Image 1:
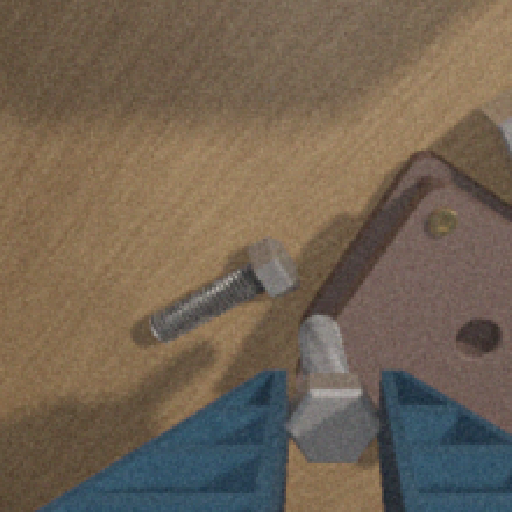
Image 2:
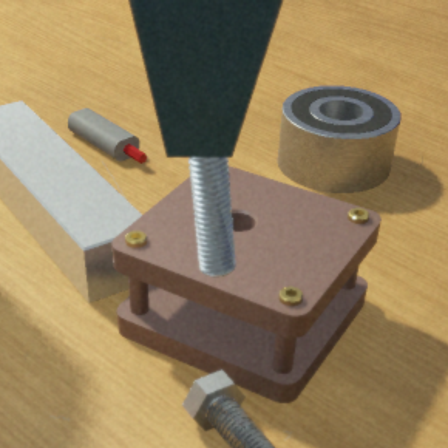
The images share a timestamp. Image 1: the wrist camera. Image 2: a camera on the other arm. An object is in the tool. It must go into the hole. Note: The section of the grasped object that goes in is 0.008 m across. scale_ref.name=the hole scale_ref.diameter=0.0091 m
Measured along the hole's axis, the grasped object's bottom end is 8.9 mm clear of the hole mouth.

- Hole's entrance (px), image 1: [477, 340]
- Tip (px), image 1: [319, 333]
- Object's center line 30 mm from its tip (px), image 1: [331, 409]
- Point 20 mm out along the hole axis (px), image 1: [498, 393]
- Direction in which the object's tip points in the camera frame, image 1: [-0.07, -0.48, 0.87]
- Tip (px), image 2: [217, 267]
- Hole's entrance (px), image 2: [238, 220]
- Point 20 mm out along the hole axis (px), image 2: [242, 148]
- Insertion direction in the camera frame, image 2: [-0.02, 0.72, 0.69]
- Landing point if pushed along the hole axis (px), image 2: [216, 300]
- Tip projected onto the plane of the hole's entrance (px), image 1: [319, 312]
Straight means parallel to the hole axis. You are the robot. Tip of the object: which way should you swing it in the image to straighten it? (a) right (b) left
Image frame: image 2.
b
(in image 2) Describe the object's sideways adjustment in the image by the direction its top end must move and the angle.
Right, 6°
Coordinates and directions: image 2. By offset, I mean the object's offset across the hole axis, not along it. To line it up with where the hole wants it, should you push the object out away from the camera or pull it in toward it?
Push out
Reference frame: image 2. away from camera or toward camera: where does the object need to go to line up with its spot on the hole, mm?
away from camera, 33 mm
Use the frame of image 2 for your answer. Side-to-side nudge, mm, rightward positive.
4 mm
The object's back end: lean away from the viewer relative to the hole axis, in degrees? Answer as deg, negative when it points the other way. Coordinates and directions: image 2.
4
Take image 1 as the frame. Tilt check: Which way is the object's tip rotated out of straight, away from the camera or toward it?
The tip is rotated 5° away from the camera.
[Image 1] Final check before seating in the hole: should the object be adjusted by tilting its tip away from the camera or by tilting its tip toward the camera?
It should be adjusted by tilting its tip 5° toward the camera.
